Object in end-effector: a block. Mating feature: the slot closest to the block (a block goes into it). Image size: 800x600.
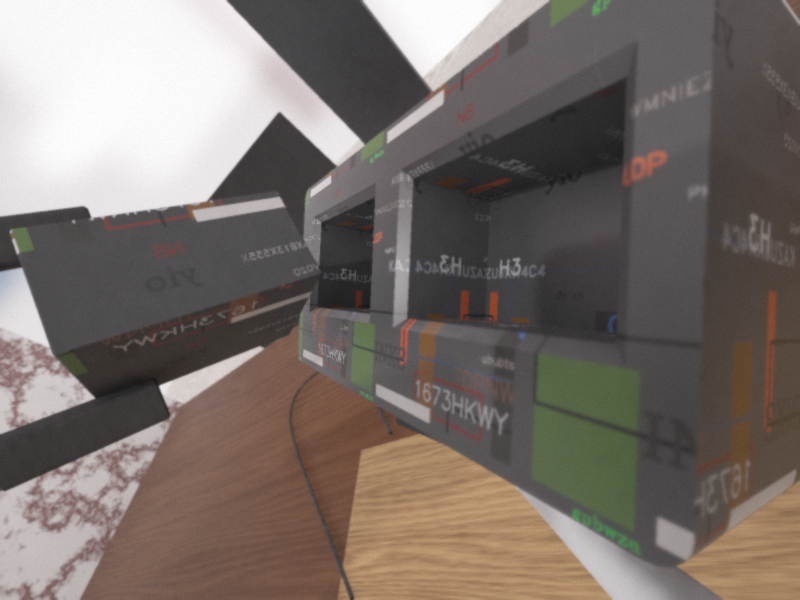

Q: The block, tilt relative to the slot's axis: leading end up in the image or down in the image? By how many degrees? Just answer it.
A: 19° up

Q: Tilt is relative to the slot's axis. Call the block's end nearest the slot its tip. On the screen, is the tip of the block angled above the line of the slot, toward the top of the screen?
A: Yes

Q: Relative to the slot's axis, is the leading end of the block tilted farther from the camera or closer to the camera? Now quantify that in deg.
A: 9° farther

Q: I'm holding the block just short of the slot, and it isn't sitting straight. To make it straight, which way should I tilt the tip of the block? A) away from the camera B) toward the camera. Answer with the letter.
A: B

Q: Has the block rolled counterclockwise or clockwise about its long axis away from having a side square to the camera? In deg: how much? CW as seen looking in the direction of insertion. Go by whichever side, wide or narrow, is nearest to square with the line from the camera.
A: 25° counterclockwise

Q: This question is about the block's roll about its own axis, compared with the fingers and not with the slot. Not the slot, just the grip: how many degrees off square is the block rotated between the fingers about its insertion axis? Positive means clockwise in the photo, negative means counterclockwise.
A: -28°

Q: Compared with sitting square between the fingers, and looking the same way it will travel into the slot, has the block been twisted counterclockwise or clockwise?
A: counterclockwise

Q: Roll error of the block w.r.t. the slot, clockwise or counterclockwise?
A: Counterclockwise

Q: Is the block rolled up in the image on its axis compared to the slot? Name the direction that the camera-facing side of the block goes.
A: Yes

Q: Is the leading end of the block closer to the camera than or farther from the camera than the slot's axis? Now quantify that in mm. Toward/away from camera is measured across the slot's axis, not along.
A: 3.6 mm closer

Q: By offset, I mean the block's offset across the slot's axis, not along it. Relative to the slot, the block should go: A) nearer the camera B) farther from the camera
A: B
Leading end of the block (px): (284, 271)
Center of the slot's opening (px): (336, 260)
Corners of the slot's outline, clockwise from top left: (315, 221), (371, 193), (366, 314), (311, 307)
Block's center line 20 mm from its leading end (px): (201, 295)
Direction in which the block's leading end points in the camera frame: [0.75, -0.30, 0.58]
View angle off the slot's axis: 69°
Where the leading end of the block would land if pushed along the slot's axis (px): (339, 275)
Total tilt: 21°
